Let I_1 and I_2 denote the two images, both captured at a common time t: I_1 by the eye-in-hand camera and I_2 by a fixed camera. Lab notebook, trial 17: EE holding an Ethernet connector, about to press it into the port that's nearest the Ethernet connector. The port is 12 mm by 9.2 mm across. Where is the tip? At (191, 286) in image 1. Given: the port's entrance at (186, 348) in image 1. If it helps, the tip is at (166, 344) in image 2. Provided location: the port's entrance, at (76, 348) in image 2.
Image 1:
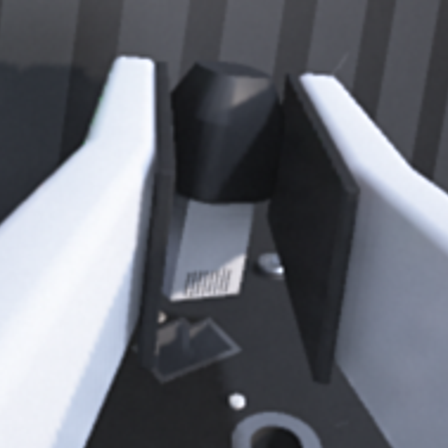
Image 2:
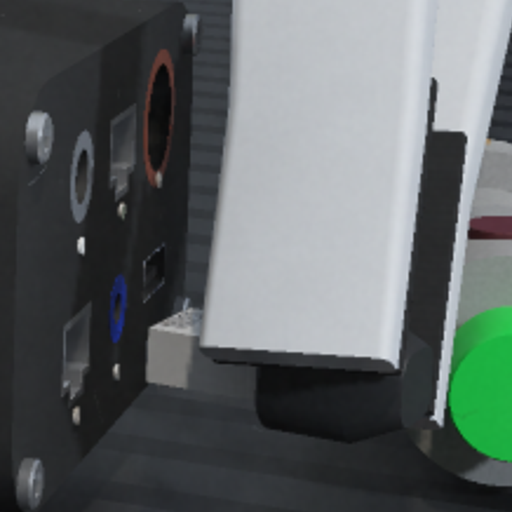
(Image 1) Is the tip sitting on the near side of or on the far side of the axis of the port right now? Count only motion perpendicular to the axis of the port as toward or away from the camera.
near side
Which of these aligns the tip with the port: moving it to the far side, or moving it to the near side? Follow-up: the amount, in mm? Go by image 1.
far side, 1.3 mm
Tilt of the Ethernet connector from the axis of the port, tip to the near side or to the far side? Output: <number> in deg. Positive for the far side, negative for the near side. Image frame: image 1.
-8
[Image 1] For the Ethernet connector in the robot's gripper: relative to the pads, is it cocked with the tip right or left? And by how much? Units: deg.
left, 5 deg
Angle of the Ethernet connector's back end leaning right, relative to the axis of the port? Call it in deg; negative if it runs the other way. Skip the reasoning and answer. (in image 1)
+11
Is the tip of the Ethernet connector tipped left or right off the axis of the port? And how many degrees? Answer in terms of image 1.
left, 11 deg
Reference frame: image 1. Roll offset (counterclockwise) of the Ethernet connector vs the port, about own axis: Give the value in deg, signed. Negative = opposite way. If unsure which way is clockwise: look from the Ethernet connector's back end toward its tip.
0
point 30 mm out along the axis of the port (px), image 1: (186, 159)
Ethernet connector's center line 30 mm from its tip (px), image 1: (231, 83)
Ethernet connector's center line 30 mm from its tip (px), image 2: (400, 383)
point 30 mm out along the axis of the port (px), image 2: (321, 370)
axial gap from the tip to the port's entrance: 11.1 mm
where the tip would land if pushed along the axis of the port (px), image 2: (77, 335)
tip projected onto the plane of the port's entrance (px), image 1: (191, 355)
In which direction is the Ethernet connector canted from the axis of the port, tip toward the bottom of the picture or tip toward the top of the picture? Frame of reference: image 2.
up
